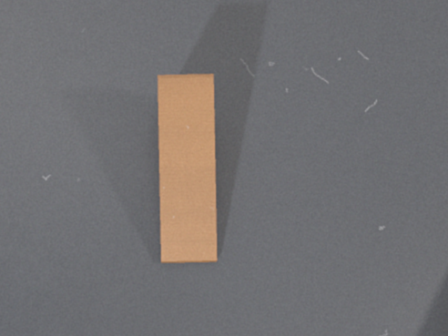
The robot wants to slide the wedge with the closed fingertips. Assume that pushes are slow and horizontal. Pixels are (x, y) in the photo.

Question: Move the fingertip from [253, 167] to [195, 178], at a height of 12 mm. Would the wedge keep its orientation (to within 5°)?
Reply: No.
